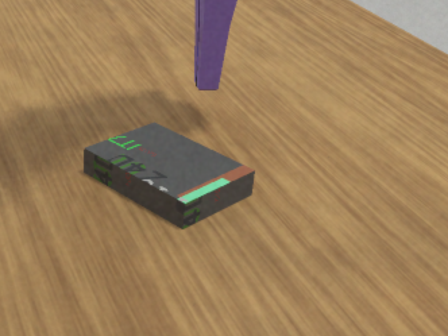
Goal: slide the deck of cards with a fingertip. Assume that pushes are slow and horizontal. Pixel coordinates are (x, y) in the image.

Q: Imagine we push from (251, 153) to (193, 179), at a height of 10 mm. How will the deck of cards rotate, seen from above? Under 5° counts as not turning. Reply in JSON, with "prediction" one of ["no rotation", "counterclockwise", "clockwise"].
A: {"prediction": "clockwise"}
